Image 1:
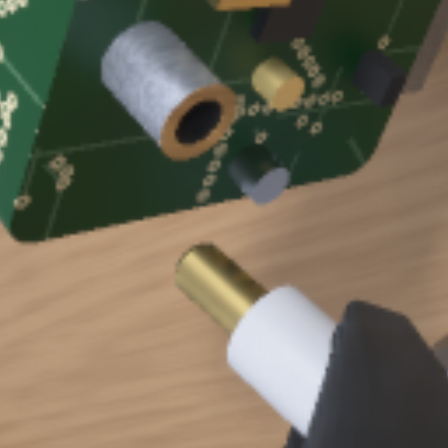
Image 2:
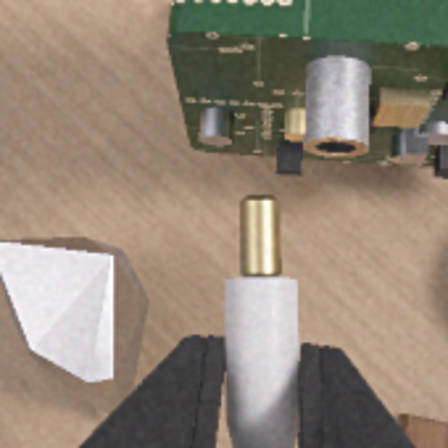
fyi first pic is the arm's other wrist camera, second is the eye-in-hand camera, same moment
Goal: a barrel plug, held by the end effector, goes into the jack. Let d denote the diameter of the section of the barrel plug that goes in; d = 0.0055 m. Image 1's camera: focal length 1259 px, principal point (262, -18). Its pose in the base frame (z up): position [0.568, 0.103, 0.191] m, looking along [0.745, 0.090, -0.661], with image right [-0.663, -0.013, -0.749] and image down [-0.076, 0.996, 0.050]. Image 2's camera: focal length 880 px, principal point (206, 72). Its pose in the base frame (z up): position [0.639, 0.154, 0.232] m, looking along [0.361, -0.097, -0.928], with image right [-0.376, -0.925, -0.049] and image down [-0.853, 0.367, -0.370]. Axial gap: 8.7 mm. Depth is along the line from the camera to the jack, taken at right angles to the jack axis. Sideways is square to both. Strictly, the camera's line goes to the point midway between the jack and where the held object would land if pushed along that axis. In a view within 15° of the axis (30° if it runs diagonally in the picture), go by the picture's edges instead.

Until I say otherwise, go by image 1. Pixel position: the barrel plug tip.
(190, 261)

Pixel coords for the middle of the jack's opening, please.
(198, 122)

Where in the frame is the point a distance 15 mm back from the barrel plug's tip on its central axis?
(294, 354)

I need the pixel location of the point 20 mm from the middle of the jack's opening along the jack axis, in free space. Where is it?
(318, 249)

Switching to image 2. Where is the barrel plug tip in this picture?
(259, 196)

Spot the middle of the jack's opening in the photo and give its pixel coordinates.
(335, 147)

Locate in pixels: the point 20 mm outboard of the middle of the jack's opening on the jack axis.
(331, 291)

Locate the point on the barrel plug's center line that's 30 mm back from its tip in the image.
(263, 435)

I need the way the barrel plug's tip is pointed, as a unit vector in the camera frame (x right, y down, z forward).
[0.00, -0.96, 0.29]

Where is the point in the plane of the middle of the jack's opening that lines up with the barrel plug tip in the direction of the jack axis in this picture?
(263, 135)

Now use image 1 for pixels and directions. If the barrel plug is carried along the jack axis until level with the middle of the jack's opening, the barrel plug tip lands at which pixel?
(144, 206)

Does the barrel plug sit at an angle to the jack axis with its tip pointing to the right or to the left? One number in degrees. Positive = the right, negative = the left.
-7

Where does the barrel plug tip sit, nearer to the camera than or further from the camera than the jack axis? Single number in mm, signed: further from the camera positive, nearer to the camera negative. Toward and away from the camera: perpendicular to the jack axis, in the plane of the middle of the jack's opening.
5

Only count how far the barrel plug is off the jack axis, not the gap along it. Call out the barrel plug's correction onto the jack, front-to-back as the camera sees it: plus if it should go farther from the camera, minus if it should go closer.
-5 mm

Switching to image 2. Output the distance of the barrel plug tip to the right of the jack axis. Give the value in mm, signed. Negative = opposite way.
-10

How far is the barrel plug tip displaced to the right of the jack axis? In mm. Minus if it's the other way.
-10
